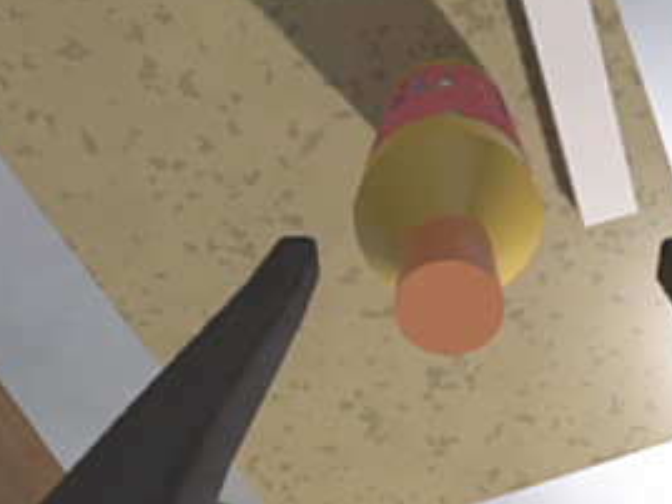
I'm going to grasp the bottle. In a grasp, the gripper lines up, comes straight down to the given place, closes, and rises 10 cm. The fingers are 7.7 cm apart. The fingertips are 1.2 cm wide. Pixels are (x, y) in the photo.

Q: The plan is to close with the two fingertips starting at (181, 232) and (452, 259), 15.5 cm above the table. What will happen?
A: A finger hits the bottle on the way in.
